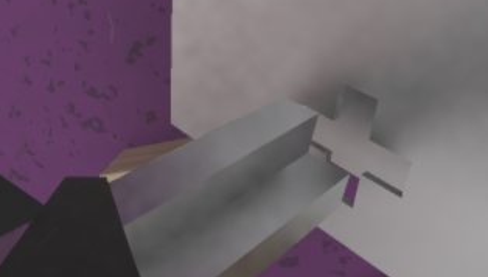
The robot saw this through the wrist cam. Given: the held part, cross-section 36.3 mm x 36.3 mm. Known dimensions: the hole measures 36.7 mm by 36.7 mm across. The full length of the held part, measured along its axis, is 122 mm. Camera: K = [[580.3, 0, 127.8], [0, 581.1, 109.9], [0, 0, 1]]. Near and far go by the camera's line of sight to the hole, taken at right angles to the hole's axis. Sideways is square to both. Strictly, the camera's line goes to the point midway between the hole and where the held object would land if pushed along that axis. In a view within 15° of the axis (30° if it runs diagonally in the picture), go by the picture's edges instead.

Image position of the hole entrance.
x=346, y=147
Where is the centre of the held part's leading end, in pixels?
x=288, y=159
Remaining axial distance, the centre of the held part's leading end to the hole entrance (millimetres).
11.5 mm
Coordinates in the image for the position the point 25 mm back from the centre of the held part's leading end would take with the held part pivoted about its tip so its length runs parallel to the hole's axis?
x=223, y=193
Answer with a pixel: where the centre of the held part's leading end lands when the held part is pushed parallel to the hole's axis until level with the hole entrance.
x=315, y=145
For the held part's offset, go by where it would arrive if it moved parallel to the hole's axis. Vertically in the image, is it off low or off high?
High
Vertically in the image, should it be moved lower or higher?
Lower
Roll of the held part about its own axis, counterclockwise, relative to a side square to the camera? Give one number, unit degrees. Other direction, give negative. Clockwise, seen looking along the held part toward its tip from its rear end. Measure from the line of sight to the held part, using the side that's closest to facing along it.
35
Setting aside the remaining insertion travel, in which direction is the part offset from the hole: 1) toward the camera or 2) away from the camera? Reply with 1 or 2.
2
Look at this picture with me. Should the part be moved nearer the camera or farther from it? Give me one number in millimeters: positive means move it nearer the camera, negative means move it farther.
+10.4 mm
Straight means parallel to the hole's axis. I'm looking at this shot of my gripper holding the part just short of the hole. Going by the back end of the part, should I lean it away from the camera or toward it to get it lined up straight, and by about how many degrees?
Away from the camera, 12°
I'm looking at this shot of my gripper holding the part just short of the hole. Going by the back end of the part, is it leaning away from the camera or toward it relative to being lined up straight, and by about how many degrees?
Toward the camera, 12°
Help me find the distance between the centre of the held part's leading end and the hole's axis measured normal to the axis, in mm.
11.4
